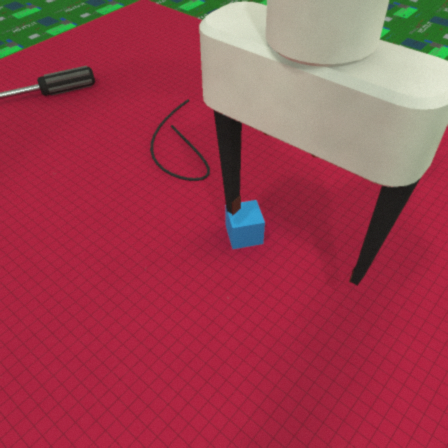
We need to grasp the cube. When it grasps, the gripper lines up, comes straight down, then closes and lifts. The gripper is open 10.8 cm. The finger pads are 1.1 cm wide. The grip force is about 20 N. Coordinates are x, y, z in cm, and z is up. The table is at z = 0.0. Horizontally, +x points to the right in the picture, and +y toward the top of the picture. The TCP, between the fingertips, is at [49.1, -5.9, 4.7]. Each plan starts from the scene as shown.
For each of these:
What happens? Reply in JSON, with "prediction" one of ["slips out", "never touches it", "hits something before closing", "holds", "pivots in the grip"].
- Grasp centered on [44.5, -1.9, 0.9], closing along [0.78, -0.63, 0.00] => {"prediction": "slips out"}
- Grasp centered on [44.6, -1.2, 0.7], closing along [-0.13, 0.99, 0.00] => {"prediction": "holds"}
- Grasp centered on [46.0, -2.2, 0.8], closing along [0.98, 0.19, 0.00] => {"prediction": "holds"}
